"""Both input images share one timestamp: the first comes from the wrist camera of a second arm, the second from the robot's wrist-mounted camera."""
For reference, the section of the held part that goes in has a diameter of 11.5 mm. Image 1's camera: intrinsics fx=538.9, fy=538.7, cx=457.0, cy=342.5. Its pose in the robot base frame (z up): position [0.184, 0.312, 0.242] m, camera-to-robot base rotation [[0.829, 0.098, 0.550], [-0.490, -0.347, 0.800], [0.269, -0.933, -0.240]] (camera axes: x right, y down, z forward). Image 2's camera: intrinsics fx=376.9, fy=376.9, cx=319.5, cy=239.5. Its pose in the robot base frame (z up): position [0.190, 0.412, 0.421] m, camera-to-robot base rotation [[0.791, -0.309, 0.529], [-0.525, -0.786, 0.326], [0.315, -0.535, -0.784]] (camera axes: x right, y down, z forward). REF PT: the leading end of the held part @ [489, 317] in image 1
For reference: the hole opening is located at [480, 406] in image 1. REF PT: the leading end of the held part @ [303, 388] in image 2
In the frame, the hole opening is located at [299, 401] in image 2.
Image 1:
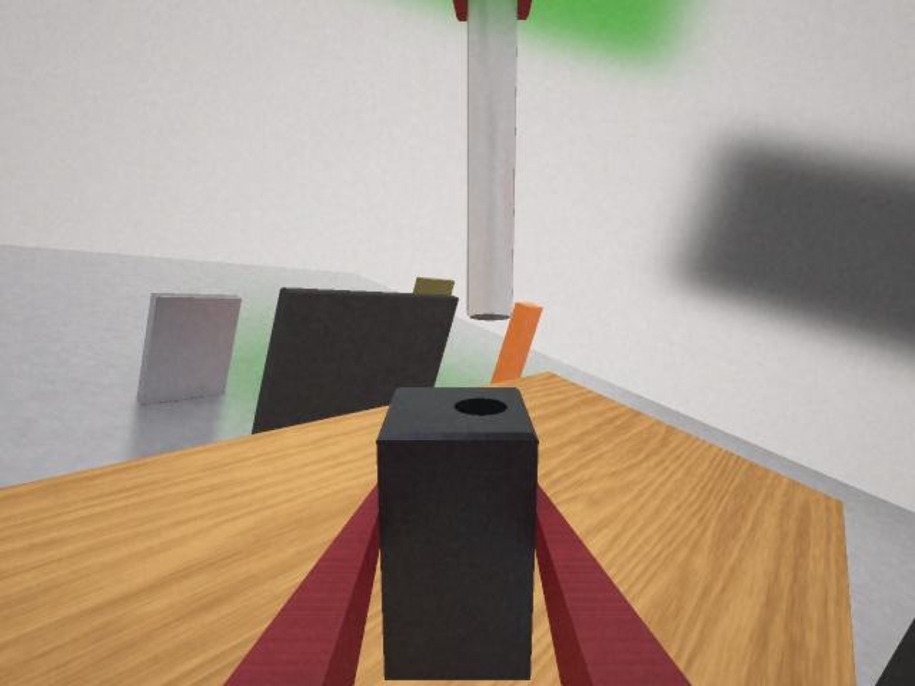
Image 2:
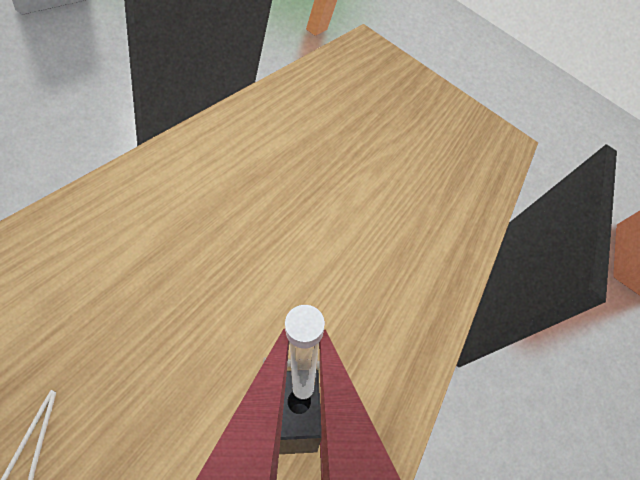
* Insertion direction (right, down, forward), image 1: [0.00, 0.98, 0.21]
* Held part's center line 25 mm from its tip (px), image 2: [303, 374]
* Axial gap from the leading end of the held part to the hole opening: 23.3 mm
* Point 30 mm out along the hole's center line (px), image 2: [299, 387]
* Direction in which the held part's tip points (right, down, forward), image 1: [0.00, 0.98, 0.21]
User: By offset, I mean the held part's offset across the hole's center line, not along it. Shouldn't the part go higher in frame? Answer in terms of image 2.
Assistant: No
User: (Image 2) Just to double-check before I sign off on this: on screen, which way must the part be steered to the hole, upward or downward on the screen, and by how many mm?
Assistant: Downward, 1.5 mm
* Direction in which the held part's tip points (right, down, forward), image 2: [-0.04, 0.58, 0.81]
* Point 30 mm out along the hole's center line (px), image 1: [481, 291]
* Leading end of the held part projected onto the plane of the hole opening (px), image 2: [302, 398]
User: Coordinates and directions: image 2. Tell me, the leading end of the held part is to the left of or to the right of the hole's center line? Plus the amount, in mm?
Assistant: Right, 2.1 mm
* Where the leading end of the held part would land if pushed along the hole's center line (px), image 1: [488, 404]
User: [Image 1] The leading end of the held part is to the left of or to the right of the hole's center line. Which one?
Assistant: Right
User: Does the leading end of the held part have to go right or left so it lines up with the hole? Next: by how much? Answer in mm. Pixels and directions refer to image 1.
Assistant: Left, 2.1 mm
